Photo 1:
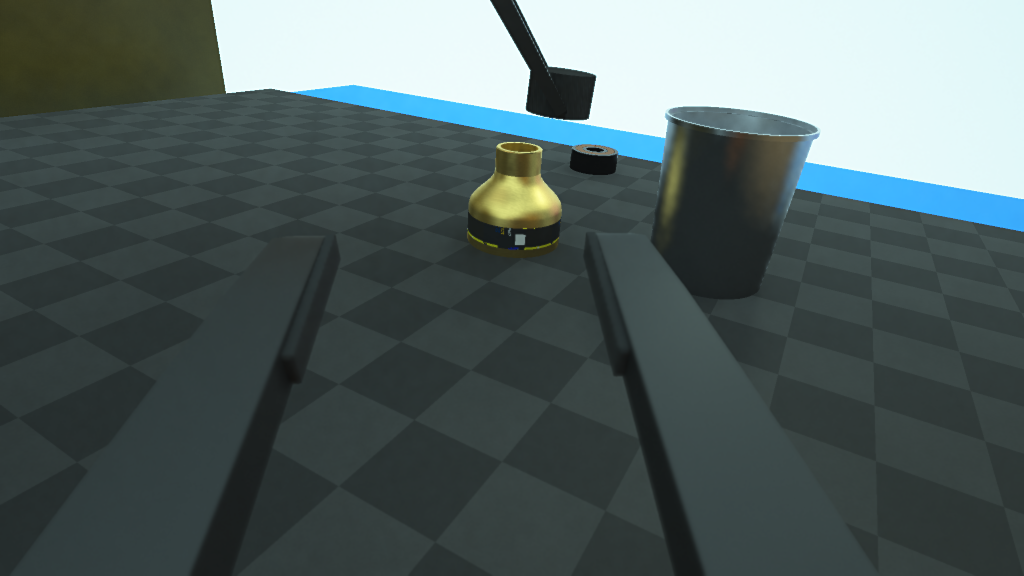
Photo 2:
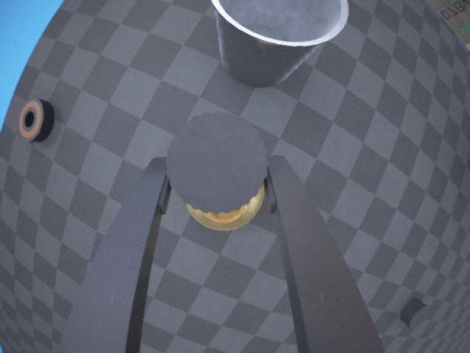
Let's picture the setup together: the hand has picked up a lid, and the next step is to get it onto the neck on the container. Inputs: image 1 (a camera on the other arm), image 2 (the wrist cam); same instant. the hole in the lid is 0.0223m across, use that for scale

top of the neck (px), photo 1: (519, 147)
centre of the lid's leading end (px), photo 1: (557, 113)
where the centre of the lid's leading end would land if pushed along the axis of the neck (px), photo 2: (219, 163)

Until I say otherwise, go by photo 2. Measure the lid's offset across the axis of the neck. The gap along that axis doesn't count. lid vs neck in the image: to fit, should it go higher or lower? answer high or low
low

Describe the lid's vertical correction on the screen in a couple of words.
Move it down
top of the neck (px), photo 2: (223, 200)
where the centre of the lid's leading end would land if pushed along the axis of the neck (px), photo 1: (553, 149)
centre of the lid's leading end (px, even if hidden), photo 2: (218, 164)
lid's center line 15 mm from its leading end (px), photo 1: (562, 77)

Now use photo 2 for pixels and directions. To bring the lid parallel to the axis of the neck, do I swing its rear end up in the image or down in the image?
down

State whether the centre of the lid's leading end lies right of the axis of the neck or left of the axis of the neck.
left
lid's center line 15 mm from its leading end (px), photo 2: (216, 162)
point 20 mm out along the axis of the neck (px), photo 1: (522, 100)

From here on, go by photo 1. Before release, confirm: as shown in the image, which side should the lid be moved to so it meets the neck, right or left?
Left
